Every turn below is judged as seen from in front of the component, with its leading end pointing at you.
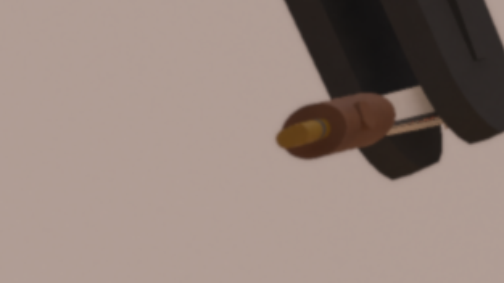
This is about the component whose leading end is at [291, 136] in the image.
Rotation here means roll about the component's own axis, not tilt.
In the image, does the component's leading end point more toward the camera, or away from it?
toward
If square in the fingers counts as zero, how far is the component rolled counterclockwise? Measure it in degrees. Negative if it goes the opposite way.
-4.5
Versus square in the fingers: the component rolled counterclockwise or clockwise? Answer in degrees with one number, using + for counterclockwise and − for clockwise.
-4.5
